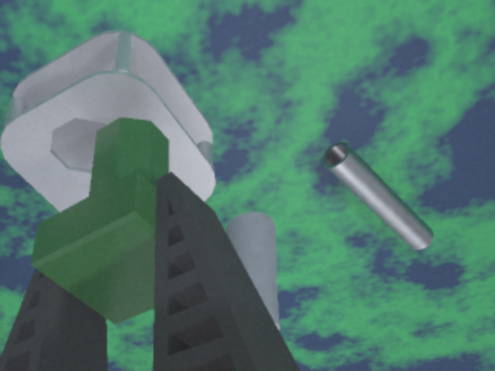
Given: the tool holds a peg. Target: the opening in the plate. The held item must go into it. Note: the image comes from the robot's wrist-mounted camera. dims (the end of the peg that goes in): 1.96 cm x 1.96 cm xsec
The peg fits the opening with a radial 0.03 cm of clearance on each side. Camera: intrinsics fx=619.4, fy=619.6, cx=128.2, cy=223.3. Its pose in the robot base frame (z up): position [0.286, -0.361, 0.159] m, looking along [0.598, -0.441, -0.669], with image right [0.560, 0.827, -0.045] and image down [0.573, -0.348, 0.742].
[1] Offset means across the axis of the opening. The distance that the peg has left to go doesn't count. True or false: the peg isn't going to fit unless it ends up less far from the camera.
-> False
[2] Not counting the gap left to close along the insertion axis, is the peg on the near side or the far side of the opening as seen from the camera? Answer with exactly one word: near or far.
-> near
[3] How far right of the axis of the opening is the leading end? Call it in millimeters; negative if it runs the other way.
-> +12.9
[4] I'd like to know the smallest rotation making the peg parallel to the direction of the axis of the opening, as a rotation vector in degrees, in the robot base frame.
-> [0, 0, 0]
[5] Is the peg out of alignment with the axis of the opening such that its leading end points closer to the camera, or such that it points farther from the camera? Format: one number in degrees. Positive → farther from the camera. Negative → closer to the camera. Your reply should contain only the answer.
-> 0
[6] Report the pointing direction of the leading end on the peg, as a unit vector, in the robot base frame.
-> [0.00, 0.00, -1.00]
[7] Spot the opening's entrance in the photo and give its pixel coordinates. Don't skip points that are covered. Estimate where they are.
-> [85, 147]
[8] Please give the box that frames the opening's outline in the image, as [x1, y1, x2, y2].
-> [50, 118, 121, 173]
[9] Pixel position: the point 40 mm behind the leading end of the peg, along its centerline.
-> [124, 261]
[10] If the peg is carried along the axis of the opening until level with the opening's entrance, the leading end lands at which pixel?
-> [132, 126]
